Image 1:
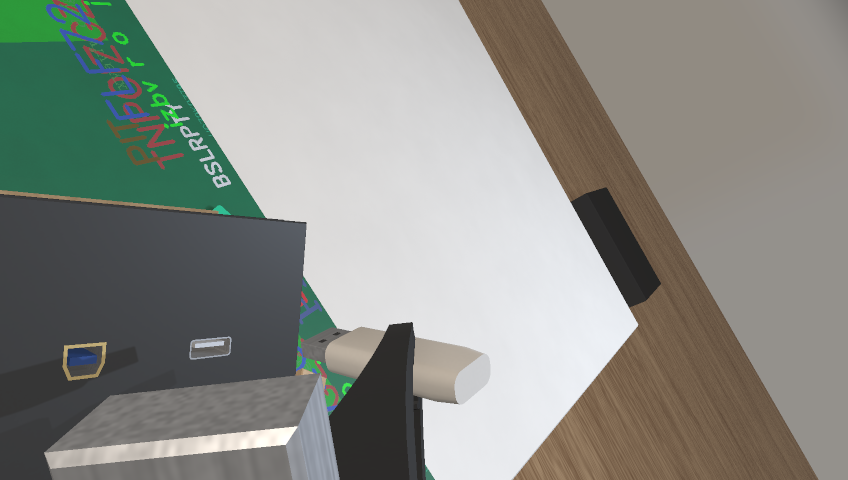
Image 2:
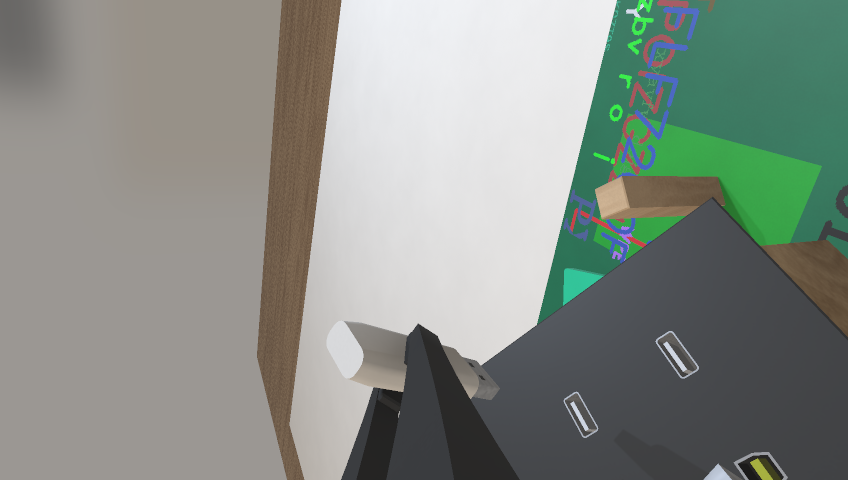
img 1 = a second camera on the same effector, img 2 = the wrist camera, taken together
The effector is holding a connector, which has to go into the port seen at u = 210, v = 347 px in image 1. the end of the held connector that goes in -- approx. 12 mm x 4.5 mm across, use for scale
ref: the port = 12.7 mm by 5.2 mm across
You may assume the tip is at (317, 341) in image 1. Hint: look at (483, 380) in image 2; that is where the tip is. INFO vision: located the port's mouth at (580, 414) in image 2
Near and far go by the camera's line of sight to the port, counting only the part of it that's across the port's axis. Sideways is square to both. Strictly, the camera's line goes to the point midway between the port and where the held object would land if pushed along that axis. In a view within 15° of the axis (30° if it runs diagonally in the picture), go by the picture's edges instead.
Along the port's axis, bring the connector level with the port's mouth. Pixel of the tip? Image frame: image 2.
(544, 391)
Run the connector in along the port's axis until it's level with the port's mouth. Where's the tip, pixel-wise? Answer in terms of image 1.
(248, 322)
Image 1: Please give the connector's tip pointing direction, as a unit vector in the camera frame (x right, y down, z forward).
[-0.78, -0.04, 0.63]
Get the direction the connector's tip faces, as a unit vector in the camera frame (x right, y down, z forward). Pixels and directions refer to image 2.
[0.67, 0.31, 0.68]
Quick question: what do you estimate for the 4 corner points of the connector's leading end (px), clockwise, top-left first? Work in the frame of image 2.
(476, 360), (500, 388), (491, 400), (467, 371)
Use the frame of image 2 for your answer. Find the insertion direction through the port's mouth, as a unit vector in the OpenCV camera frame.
[0.64, 0.29, 0.71]
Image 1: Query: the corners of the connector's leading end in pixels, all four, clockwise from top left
(299, 342), (331, 326), (334, 341), (302, 357)
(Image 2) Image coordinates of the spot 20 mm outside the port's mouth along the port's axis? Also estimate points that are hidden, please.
(551, 410)
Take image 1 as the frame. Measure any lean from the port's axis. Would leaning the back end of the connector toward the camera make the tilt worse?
No
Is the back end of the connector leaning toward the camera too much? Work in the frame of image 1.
No
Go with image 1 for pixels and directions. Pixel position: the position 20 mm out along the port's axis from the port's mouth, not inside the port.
(245, 360)
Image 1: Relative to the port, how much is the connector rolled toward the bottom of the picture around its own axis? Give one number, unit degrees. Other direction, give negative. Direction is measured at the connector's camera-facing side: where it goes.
16.8
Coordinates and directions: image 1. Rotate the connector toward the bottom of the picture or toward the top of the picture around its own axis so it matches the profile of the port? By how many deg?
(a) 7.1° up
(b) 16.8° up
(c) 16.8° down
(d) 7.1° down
b
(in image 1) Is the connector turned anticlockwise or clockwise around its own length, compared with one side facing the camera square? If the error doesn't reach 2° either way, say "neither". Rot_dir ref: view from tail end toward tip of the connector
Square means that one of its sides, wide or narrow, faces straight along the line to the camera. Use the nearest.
Anticlockwise
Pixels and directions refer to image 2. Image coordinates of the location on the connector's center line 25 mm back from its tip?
(426, 367)
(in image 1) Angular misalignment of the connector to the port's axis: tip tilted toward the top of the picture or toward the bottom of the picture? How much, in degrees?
1.8° down
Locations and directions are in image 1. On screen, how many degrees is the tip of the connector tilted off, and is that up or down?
1.8°, down
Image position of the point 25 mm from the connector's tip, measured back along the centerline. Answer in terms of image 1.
(382, 356)
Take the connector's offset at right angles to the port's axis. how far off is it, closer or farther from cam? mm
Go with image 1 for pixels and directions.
farther, 9 mm
